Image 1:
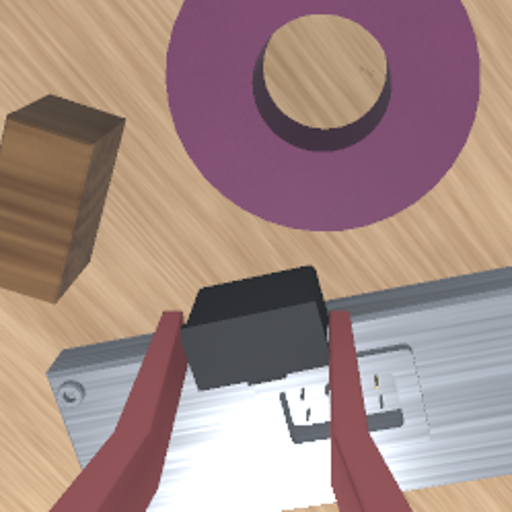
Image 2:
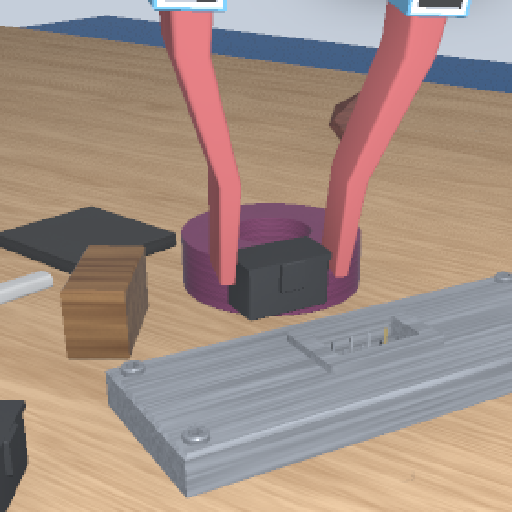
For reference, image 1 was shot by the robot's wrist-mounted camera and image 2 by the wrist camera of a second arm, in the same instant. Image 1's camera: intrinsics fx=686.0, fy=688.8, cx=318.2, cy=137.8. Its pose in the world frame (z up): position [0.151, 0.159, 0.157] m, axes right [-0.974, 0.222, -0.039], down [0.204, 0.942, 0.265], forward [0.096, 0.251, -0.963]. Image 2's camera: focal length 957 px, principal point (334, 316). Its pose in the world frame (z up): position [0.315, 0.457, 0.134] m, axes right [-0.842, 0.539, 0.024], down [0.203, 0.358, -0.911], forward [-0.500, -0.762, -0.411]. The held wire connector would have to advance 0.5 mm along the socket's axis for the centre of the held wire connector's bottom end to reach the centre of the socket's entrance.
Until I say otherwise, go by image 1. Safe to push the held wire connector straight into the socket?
Not yet. Tilt the held wire connector's back end 2.2 degrees to the near side, pivoting on its leading end. Move the held wire connector 20.3 mm right and 25.2 mm to the far side. Then push it straight in.

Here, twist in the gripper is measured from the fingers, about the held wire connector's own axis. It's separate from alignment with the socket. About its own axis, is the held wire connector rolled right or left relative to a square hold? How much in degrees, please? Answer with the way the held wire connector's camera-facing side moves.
left, 14.0 degrees

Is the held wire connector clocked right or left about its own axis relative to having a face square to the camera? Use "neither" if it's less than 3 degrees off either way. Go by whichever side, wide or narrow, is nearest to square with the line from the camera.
left

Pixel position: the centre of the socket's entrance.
(341, 409)

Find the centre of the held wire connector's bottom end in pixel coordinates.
(263, 304)

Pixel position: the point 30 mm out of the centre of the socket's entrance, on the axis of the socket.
(340, 510)

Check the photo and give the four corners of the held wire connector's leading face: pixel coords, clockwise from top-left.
(196, 288), (314, 263), (329, 319), (215, 343)

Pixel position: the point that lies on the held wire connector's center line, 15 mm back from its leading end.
(256, 343)

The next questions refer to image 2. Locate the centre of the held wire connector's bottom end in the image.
(277, 302)

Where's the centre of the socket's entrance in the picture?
(366, 334)

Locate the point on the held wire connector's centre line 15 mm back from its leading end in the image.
(278, 256)

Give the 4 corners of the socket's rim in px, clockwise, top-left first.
(310, 334), (390, 315), (421, 333), (339, 355)

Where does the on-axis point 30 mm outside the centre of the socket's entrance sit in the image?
(370, 232)

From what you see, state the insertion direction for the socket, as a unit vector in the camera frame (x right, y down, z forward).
[-0.02, 0.91, 0.41]

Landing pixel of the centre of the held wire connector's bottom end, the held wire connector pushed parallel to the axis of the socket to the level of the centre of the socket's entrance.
(277, 304)

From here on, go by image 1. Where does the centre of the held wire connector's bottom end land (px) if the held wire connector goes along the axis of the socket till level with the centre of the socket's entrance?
(263, 303)

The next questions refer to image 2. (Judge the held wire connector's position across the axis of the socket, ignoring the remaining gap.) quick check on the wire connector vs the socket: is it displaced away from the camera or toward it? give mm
away from the camera, 19.6 mm

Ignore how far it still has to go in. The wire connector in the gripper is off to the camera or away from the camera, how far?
Away from the camera, 19.6 mm.
